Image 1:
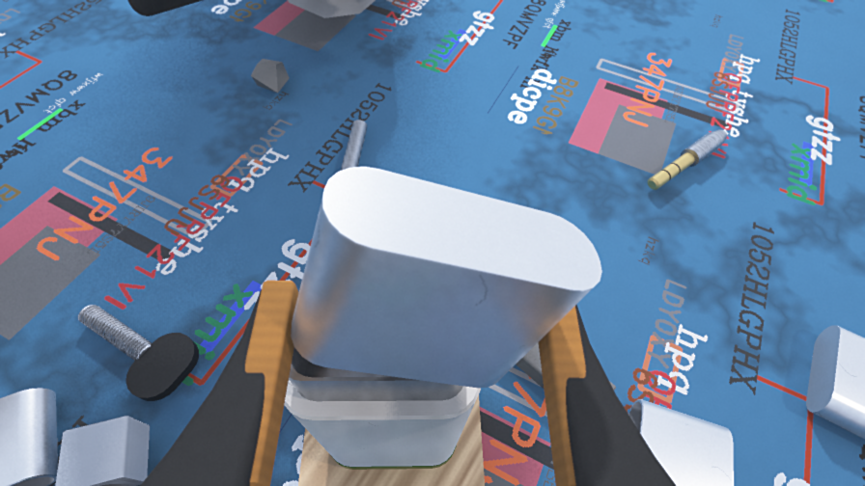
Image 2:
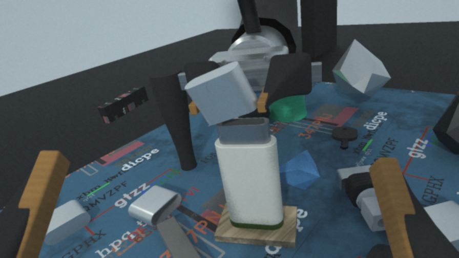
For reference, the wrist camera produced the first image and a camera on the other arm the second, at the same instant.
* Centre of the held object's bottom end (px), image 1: (404, 341)
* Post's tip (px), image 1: (376, 350)
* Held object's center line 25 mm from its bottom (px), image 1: (460, 248)
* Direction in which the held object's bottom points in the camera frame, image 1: [-0.34, 0.64, 0.69]
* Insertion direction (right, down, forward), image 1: [-0.03, 0.54, 0.84]
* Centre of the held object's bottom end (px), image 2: (233, 113)
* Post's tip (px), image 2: (242, 121)
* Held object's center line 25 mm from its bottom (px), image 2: (213, 81)
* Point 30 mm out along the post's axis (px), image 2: (235, 77)
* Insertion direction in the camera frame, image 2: [0.15, 0.88, 0.45]
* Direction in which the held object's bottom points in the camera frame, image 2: [0.47, 0.75, 0.47]
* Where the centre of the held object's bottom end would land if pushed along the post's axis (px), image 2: (234, 121)
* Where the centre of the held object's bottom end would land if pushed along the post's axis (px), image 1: (405, 353)
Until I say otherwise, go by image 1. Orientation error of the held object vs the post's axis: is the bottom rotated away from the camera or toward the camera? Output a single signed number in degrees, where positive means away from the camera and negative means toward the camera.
-7
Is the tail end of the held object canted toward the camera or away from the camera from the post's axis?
Away
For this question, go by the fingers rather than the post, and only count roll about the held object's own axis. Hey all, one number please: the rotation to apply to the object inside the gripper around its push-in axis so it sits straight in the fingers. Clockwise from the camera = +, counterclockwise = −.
2°
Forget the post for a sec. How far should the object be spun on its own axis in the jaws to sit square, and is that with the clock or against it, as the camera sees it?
2 degrees with the clock
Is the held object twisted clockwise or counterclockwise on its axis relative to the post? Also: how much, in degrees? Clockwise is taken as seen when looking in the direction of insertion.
Clockwise, 1°
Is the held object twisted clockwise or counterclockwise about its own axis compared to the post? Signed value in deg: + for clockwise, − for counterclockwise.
1
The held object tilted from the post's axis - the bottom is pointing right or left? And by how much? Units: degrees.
Left, 19°
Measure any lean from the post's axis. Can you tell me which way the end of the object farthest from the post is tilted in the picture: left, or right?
Right
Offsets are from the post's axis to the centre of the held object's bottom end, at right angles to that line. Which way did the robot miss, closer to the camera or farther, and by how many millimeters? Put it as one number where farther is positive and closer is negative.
-1 mm
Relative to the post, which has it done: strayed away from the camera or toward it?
toward
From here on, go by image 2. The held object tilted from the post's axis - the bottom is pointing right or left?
Right
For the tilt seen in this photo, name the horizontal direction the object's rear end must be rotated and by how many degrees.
Right, 20°
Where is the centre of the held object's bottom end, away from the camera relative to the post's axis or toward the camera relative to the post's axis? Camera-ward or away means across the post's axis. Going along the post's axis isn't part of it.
Away
